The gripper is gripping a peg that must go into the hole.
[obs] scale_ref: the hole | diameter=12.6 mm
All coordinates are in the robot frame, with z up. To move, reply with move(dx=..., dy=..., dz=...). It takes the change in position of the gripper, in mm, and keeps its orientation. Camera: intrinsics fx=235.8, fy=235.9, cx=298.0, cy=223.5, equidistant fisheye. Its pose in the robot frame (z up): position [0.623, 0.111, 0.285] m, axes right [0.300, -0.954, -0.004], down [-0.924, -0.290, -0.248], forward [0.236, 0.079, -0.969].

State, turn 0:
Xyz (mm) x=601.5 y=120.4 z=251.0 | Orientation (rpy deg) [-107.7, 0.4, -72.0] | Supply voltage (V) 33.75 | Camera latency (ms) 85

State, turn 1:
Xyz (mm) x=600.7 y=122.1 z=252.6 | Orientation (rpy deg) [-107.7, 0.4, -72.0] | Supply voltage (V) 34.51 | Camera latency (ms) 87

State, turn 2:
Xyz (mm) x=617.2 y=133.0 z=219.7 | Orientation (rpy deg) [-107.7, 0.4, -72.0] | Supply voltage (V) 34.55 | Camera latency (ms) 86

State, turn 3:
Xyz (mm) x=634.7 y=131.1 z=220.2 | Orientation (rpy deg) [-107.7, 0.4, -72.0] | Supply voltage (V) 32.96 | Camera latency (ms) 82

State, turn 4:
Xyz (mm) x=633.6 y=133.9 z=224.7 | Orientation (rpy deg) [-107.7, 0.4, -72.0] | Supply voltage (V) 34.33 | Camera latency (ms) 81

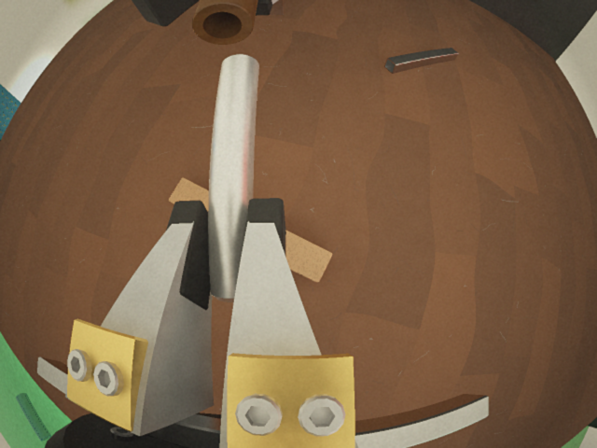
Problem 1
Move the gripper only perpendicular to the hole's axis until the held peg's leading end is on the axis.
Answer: move(dx=-3.6, dy=4.6, dz=8.6)

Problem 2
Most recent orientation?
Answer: [-107.7, 0.4, -72.0]
